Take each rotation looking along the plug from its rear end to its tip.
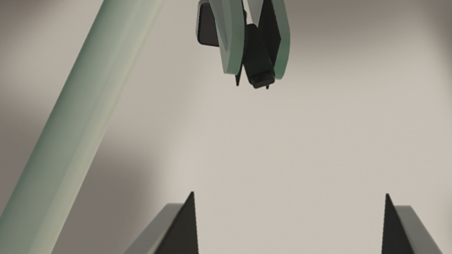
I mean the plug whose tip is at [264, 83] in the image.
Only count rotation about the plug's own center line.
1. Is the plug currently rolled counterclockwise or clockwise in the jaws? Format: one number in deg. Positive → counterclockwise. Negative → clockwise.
-26.2

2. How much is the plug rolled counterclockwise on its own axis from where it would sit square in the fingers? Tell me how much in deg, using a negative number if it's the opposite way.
-26.2
